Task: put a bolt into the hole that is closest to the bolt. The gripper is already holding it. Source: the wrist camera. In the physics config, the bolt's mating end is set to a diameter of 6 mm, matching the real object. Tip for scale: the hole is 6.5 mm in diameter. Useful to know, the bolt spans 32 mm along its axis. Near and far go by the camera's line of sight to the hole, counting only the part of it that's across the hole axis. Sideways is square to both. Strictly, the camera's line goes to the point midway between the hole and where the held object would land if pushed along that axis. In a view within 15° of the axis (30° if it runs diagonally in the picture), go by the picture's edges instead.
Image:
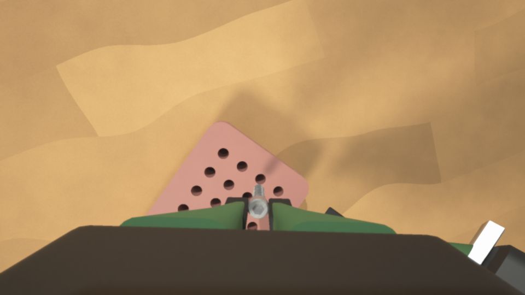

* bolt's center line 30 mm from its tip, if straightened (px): [266, 208]
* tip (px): [258, 189]

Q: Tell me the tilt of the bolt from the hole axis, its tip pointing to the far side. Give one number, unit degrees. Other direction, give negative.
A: +3

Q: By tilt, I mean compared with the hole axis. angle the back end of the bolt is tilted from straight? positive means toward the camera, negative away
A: +3°
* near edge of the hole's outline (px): [258, 174]
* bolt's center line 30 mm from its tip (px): [258, 208]
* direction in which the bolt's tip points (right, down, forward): [0.01, -0.11, 0.99]
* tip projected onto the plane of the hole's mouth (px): [256, 184]

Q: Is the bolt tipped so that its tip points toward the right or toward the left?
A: Its tip points toward the right.

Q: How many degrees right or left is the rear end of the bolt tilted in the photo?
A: 6° left.
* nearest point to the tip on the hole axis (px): [262, 183]
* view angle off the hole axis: 16°
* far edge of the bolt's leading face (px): [260, 193]

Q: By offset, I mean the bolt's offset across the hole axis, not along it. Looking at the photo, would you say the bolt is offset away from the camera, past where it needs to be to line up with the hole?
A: Yes

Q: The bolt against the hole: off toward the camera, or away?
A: away
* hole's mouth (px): [260, 179]
